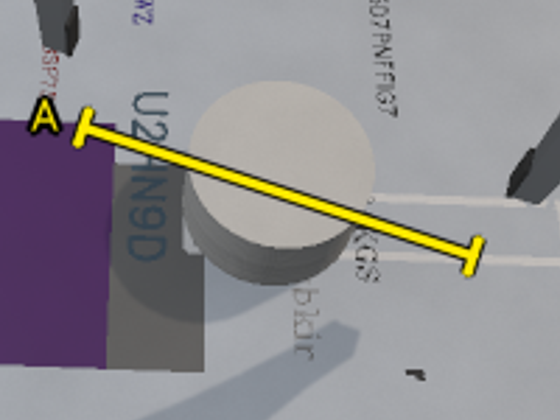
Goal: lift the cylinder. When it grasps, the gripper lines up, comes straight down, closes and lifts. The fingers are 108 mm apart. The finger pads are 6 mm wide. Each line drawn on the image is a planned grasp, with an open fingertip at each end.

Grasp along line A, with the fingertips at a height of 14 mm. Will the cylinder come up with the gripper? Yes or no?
Yes
